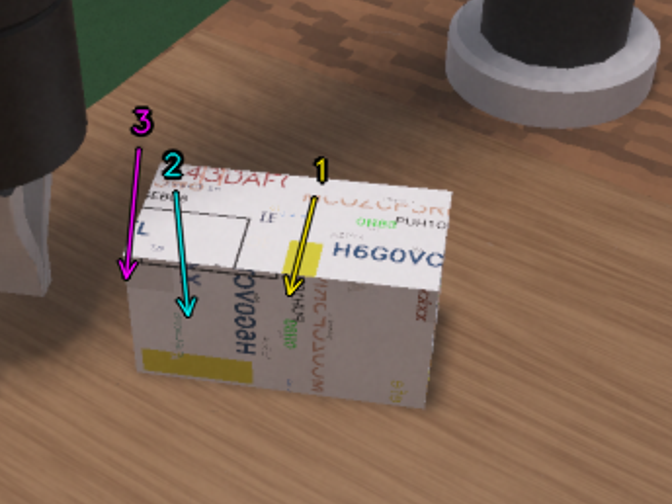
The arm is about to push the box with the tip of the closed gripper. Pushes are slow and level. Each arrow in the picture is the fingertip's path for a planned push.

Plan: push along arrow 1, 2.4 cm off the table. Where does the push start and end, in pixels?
From (314, 198) to (289, 294)

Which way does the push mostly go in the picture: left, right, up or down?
down

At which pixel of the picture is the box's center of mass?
(290, 283)

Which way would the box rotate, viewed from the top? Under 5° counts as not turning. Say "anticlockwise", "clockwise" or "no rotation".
no rotation
